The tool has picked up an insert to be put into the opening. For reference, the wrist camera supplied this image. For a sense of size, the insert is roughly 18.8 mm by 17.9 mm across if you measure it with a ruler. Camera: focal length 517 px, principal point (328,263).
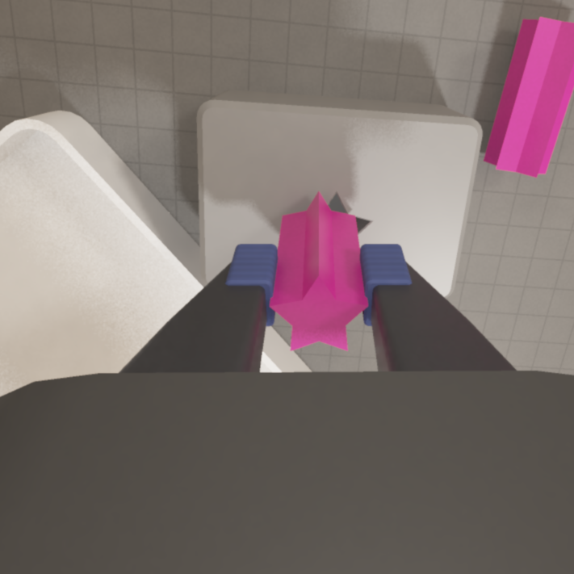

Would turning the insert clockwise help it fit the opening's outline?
Yes.
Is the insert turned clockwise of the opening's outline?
No.
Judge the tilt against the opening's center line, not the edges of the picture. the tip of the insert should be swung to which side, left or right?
left
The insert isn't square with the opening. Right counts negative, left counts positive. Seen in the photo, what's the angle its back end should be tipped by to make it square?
-2°
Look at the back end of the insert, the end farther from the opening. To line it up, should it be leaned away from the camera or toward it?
Toward it
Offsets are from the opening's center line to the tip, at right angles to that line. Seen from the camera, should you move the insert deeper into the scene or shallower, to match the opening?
Deeper
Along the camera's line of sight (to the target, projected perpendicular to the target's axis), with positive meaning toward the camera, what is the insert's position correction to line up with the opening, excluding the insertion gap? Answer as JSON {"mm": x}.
{"mm": -2}
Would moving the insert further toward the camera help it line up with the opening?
No
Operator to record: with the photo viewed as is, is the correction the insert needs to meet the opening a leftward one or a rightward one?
Rightward
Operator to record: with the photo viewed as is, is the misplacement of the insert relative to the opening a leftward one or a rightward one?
Leftward
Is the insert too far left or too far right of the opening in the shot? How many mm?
Left, 4 mm
